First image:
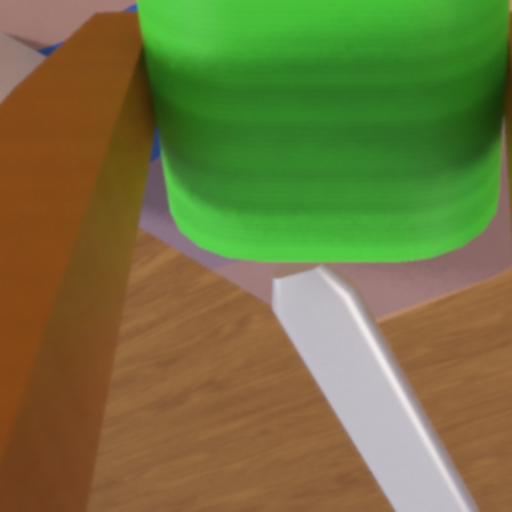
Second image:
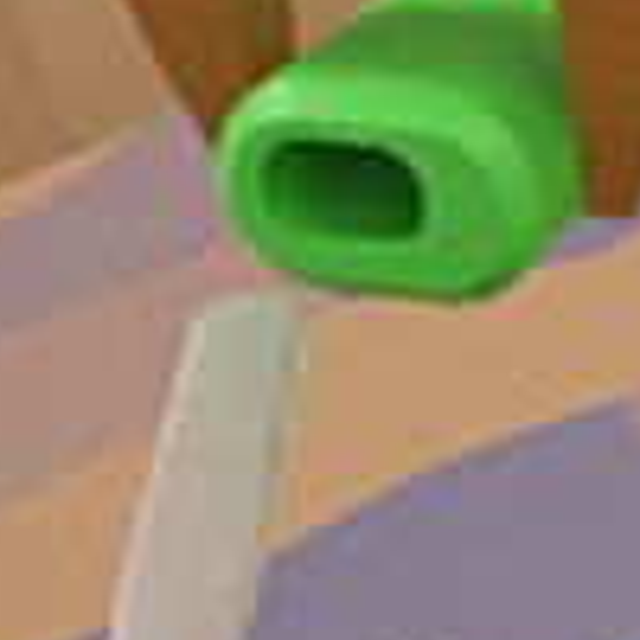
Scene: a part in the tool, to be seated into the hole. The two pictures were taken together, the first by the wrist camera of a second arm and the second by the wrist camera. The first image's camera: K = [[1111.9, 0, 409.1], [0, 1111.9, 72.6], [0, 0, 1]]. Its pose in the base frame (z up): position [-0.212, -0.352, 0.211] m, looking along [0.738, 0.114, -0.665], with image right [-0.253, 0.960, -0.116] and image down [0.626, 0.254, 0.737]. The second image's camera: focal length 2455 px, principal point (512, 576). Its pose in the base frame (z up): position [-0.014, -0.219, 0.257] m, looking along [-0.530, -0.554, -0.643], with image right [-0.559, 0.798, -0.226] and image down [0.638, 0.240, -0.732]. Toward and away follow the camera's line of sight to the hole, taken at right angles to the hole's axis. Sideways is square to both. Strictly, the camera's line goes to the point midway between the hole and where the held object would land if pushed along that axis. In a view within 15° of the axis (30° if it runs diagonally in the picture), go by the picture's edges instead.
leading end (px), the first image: (297, 267)
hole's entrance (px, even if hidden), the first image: (313, 213)
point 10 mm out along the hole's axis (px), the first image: (318, 294)
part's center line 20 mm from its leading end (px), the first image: (372, 398)
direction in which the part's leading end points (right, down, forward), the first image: [-0.35, -0.78, -0.51]
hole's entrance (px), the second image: (341, 194)
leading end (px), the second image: (257, 304)
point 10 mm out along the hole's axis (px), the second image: (288, 241)
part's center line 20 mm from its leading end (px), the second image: (230, 417)
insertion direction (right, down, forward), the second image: [0.36, -0.49, 0.80]
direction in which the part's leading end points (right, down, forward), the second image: [0.01, -0.49, 0.87]
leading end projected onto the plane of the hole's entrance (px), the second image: (318, 248)
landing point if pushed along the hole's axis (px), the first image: (290, 176)

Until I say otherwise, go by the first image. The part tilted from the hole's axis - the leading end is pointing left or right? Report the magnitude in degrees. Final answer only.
20° left

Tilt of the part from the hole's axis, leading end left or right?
left

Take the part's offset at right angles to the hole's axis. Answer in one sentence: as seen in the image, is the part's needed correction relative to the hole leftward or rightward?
Its needed correction is rightward.

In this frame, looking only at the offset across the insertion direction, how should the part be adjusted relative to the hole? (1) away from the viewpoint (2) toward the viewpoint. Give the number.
2

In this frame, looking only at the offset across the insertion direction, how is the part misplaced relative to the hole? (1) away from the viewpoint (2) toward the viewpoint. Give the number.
1

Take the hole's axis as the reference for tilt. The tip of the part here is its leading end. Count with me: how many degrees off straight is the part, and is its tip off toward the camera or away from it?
4 degrees, away from the camera.

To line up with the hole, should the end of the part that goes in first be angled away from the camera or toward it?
toward
